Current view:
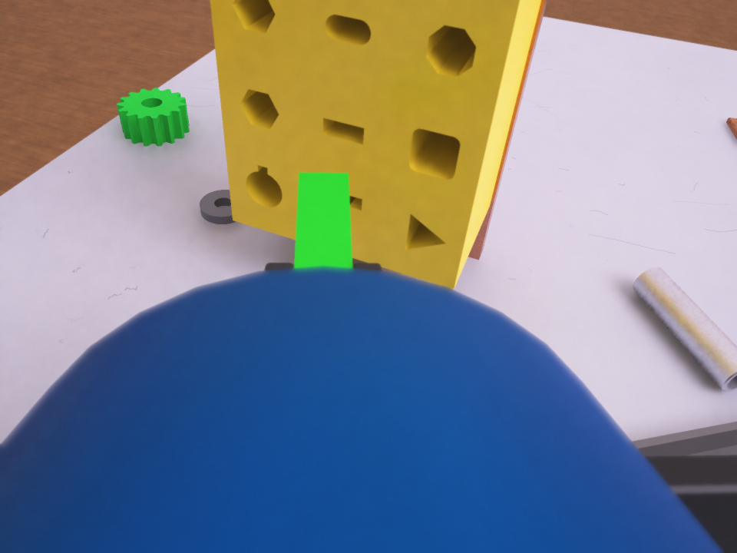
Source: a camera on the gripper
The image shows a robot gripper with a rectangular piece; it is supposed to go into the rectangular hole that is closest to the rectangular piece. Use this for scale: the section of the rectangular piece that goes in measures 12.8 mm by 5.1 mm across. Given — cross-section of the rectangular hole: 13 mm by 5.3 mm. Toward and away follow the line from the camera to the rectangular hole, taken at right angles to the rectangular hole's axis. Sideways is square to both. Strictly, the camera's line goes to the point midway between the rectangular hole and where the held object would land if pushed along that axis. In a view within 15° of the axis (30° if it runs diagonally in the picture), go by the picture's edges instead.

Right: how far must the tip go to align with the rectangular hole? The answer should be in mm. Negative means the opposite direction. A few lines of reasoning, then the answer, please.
Tip at [323, 178], rectangular hole at [343, 131]
Gap along the axis ≈ 26.0 mm
Pushed straight in, it lands at [361, 134]
Its miss has a component of 15.7 px right
Scale that way ≈ 3.46 px/mm
Offset = 15.7 / 3.46 = 4.5 mm
Answer: -4.5
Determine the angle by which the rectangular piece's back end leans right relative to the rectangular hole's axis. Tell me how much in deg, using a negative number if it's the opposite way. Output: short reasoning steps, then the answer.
Tip at [323, 178]
20 mm back along its center line: [323, 230]
If it were straight, that would be at [288, 220]
The difference has a component of 33.3 px right
At about 4.22 px/mm, that's 33.3 / 4.22 = 7.9 mm
Its back end leans asin(7.9 / 20) = 23° that way, so its tip points left
Answer: +23
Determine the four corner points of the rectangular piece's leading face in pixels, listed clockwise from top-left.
[301, 172], [345, 173], [345, 184], [302, 183]
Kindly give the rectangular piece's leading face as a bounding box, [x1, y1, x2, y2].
[301, 172, 345, 184]
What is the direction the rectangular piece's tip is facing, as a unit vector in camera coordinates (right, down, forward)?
[-0.04, -0.73, 0.68]
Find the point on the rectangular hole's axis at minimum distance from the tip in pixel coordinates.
[304, 174]
